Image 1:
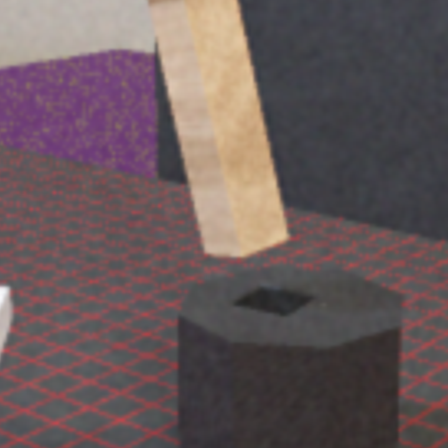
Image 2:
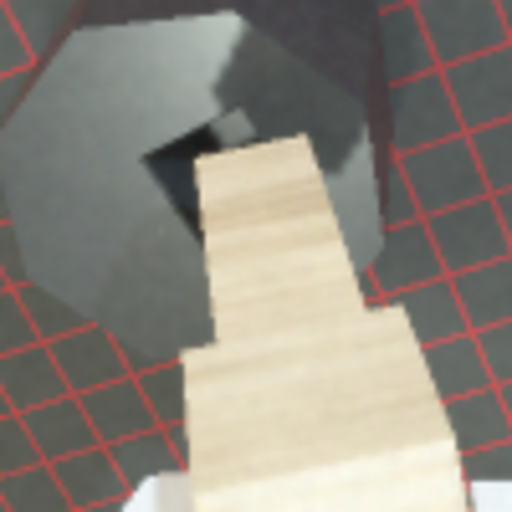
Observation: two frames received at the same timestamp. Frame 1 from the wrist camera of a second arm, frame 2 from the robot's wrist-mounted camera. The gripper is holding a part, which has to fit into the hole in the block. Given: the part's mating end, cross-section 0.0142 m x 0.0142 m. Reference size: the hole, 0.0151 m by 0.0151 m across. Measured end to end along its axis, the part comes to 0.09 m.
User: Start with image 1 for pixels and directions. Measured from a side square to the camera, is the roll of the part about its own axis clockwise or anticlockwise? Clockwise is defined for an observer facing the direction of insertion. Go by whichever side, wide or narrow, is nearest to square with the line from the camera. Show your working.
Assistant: Across its tip, its midline runs from [225, 256] to [268, 239]
Square to the camera, that would run from [219, 254] to [274, 241]
So it's rolled about 36° anticlockwise
=> anticlockwise

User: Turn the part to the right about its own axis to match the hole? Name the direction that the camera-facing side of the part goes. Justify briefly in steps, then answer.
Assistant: Across its tip, its midline runs from [225, 256] to [268, 239]
Matched to the hole, that would run from [232, 256] to [261, 239]
So it's rolled about 20° to the left
=> yes

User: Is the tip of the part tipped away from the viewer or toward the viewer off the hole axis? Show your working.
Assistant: If it were straight, the part would be seen about 72° from end-on
It's seen about 77° from end-on
Its rear end leans 77 - 72 = 5° away from the viewer, so its tip points toward the viewer
=> toward

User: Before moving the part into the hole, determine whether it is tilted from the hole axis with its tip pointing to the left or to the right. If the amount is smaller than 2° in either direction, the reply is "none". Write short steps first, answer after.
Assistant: Tip at [247, 247]
50 mm back along its center line: [200, 38]
If it were straight, that would be at [247, 35]
The difference has a component of 47.9 px to the left
At about 4.42 px/mm, that's 47.9 / 4.42 = 10.8 mm
Its rear end leans asin(10.8 / 50) = 12° that way, so its tip points to the right
=> right

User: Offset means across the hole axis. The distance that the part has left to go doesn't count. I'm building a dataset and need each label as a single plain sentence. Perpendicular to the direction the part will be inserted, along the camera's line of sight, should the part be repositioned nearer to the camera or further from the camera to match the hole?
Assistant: It should be repositioned nearer to the camera.
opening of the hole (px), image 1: [273, 299]
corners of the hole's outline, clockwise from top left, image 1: [228, 303], [261, 284], [317, 295], [285, 315]
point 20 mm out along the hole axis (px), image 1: [274, 217]
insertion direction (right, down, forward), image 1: [-0.01, 0.97, 0.24]
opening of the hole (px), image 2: [221, 179]
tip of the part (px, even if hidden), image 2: [261, 198]
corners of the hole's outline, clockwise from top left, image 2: [143, 159], [239, 109], [299, 200], [205, 246]
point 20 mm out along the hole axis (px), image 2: [202, 254]
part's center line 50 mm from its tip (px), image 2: [299, 364]
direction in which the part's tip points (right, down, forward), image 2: [-0.10, -0.39, 0.92]
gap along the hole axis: 11.3 mm
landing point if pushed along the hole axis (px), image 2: [270, 158]
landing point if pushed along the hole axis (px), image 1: [247, 293]

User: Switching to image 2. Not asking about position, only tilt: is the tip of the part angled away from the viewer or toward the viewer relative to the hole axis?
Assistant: away

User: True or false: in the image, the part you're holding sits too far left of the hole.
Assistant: False

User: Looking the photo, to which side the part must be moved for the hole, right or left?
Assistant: Left
